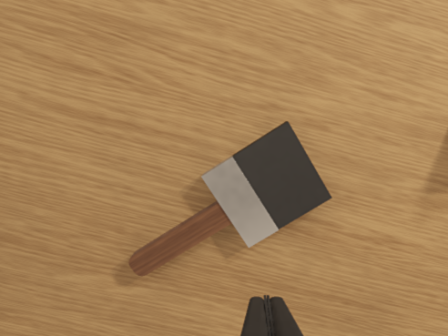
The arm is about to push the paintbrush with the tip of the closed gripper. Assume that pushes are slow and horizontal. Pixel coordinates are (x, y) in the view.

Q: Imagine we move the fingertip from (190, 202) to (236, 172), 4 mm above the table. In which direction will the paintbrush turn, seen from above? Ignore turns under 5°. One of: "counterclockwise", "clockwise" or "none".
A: clockwise

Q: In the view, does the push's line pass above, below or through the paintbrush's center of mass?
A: Above it

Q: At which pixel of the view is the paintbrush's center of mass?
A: (238, 203)

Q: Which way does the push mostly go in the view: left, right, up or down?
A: right
